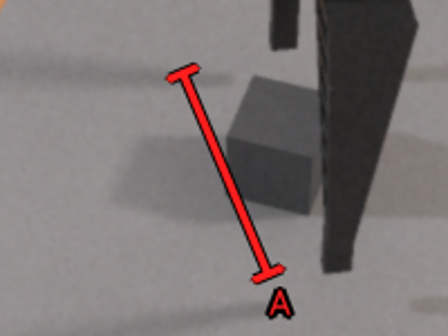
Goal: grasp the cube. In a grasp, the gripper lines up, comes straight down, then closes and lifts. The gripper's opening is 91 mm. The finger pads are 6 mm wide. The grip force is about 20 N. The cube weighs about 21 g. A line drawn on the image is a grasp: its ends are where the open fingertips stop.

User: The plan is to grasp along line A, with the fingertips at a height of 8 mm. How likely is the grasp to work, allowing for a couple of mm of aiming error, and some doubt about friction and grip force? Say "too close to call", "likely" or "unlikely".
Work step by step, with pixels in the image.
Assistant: Open fingertips: (182, 73) and (268, 274)
Way in: clear.
The fingers overlap it by 21 mm from their tips.
They meet a corner or a slope.
That's too steep for friction to hold.
Answer: unlikely
